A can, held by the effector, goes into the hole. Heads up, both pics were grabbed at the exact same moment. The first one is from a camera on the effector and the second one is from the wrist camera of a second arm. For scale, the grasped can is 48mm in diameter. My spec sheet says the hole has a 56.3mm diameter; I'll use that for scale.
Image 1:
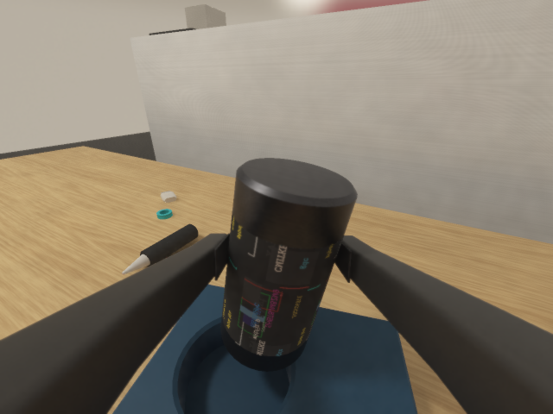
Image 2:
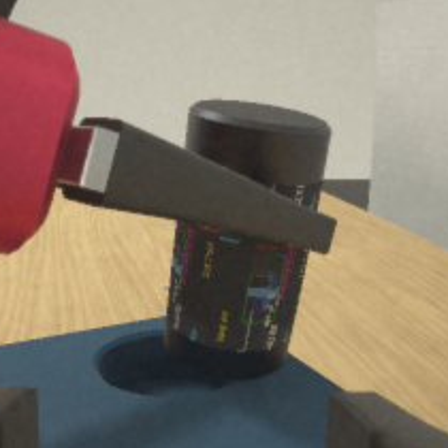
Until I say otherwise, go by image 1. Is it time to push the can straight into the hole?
No. Swing the can's tail end 9° to the left, pivoting on its leading end. Shift the can 15.8 mm to the left and 14.3 mm toward the viewer. Then guide it straight in.
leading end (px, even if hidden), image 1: (264, 328)
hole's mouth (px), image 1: (236, 363)
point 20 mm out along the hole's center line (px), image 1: (233, 337)
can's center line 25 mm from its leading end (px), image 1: (271, 295)
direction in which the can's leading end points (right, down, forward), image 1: [-0.17, 0.89, 0.43]
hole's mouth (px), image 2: (169, 359)
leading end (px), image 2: (224, 348)
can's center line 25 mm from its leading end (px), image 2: (234, 290)
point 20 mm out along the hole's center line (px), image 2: (169, 311)
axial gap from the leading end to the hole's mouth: 4.5 mm
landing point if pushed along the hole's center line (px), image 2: (224, 359)
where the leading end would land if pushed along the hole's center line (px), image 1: (264, 333)
